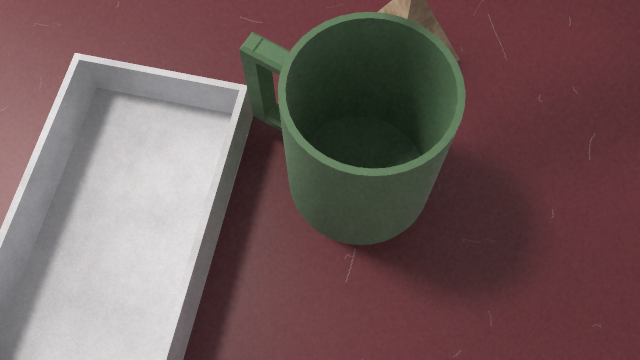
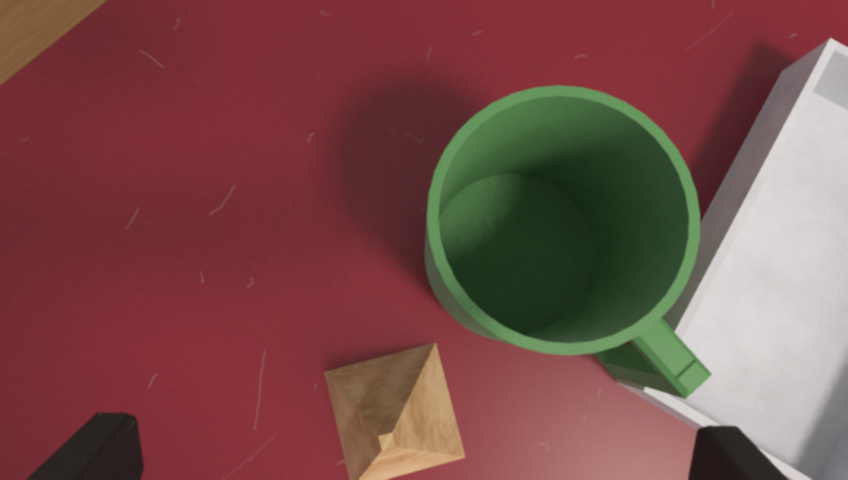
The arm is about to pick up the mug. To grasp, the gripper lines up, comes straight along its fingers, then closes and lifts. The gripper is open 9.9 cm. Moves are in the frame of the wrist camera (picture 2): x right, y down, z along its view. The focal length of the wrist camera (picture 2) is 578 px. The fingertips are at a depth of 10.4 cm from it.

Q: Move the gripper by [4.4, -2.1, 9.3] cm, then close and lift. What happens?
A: It's held firmly, and lifts cleanly.

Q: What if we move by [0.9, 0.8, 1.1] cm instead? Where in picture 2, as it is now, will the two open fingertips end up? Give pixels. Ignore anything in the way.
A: [212, 463] and [710, 474]

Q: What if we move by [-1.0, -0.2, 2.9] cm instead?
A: [159, 389] and [592, 399]

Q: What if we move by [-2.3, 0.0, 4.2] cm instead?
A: [132, 385] and [525, 393]

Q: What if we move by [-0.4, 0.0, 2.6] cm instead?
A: [180, 402] and [621, 412]
